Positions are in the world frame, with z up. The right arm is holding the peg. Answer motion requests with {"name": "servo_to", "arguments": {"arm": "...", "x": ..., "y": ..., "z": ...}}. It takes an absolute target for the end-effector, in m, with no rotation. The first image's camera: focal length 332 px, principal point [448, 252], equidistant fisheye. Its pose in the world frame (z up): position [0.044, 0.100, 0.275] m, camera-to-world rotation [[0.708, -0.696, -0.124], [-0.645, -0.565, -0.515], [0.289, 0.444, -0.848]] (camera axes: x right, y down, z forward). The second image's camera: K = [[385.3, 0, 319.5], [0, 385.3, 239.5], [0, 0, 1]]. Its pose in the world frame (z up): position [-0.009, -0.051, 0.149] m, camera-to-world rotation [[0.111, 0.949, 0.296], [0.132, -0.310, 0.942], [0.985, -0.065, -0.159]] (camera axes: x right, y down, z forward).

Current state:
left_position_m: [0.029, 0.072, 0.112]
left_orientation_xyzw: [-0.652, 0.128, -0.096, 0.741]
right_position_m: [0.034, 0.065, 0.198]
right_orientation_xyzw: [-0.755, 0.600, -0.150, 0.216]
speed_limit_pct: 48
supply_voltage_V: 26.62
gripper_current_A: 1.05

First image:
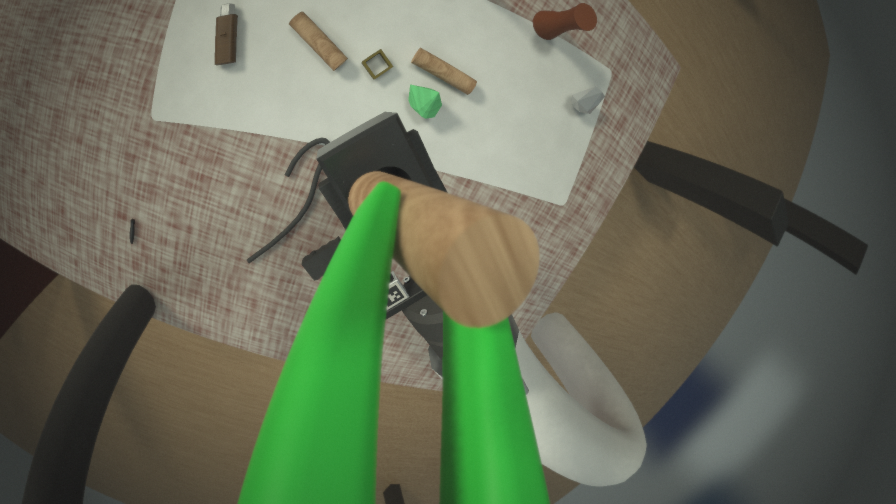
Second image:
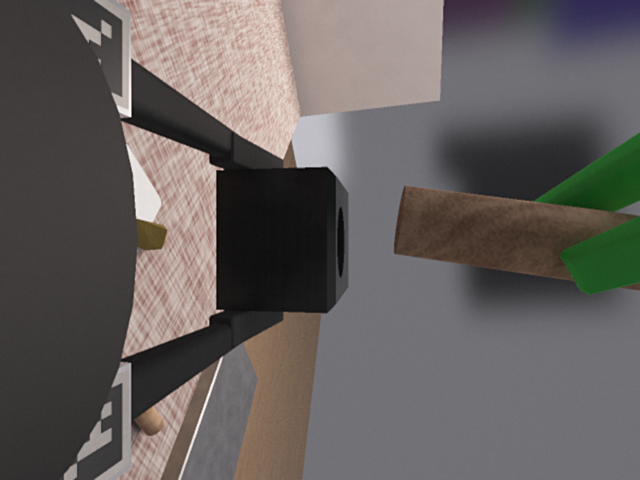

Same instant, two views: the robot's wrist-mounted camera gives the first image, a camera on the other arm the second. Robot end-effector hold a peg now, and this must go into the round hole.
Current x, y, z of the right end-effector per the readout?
[0.034, 0.065, 0.198]
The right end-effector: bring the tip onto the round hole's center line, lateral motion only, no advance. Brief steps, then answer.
Now at [0.034, 0.065, 0.198]
Move by [0.005, -0.007, 0.000]
x: 0.034 + 0.005 = 0.039
y: 0.065 - 0.007 = 0.058
z: 0.198 + 0.000 = 0.198
Final answer: {"name": "servo_to", "arguments": {"arm": "right", "x": 0.039, "y": 0.058, "z": 0.198}}
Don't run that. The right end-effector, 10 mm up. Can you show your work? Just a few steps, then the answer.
Now at [0.034, 0.065, 0.198]
Move by [0.000, 0.000, 0.010]
x: 0.034 + 0.000 = 0.034
y: 0.065 + 0.000 = 0.065
z: 0.198 + 0.010 = 0.208
Final answer: {"name": "servo_to", "arguments": {"arm": "right", "x": 0.034, "y": 0.065, "z": 0.208}}
